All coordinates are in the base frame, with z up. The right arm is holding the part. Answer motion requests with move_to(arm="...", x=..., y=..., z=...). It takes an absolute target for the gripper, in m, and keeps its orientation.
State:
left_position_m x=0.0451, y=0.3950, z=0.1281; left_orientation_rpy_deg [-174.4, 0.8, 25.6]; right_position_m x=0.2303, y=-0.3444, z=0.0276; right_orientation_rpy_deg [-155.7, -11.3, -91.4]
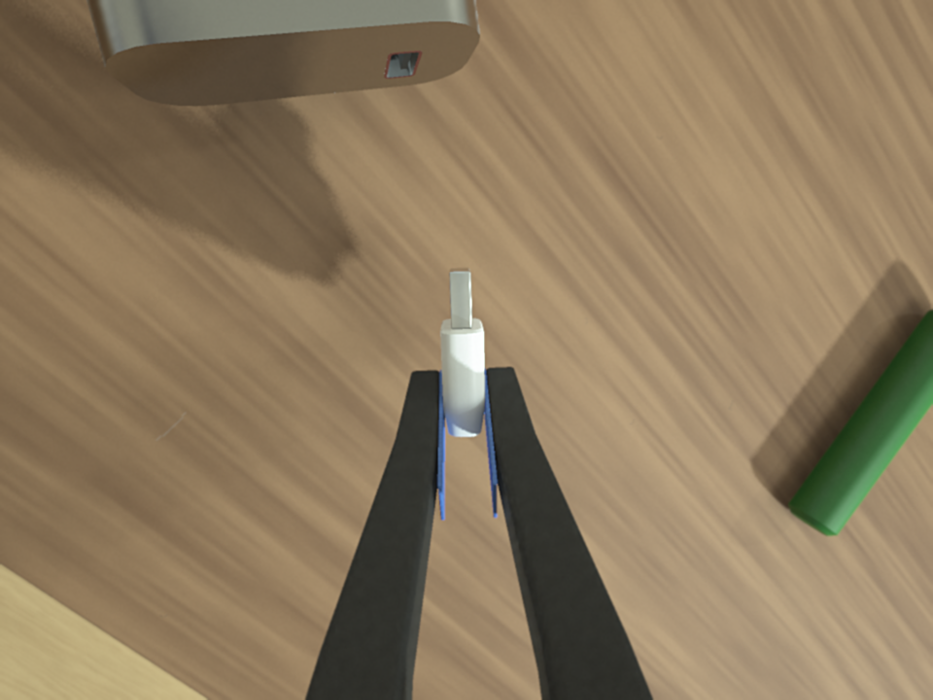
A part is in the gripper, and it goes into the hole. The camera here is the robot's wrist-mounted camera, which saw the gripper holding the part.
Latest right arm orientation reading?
[-155.7, -11.3, -91.4]

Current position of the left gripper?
x=0.0451, y=0.3950, z=0.1281
